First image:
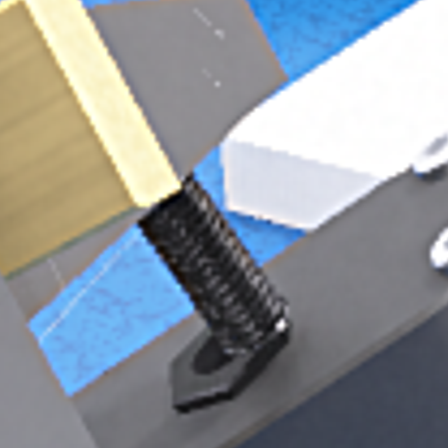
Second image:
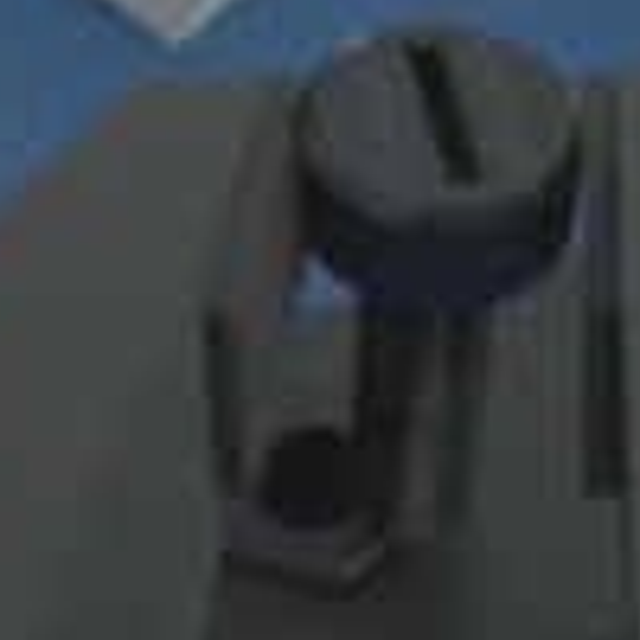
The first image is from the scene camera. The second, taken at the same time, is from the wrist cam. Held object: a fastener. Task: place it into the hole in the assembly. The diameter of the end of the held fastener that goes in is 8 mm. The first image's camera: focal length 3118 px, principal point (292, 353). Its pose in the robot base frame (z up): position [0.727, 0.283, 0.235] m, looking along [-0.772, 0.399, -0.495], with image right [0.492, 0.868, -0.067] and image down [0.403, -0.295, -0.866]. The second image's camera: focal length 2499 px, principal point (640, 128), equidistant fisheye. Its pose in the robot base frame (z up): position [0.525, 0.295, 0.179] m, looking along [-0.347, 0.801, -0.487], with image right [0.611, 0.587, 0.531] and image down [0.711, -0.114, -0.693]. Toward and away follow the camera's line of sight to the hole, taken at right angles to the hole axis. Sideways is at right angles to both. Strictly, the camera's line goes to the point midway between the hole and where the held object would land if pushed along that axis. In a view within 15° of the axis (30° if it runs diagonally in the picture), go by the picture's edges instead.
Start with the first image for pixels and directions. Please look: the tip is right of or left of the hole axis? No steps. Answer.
right

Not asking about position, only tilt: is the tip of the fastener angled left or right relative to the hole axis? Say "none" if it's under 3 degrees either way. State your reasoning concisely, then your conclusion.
Tip at (257, 330)
10 mm back along its center line: (206, 258)
If it were straight, that would be at (198, 262)
The difference has a component of 9.0 px right
At about 9.98 px/mm, that's 9.0 / 9.98 = 0.9 mm
Its back end leans asin(0.9 / 10) = 5° that way, so its tip points left
So: left

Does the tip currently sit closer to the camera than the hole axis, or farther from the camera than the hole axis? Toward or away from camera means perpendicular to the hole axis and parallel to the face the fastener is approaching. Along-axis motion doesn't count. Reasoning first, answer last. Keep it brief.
The first image: tip at (257, 330), hole at (223, 346)
The second image: tip at (409, 503), hole at (313, 477)
Let g be the gap along the axis, d the offset away from the first image's camera, and s the offset to the right in the first image
s ≈ 3.7 mm
In the first image it looks -1.1 mm out along the axis: 0.91 g + 0.41 d = -1.1
In the second image it looks -2.4 mm out along the axis: 0.6 g + 0.74 d + 0.31 s = -2.4
Solving: g = 1.5 mm, d = -6.0 mm
So: closer
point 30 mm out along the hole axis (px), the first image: (41, 139)
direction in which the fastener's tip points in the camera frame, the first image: [0.51, 0.72, 0.47]
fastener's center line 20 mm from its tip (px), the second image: (427, 294)
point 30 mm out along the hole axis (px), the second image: (269, 150)
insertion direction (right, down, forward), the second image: [-0.02, 0.70, 0.71]
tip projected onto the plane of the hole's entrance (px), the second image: (410, 516)
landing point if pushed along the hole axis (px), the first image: (266, 340)
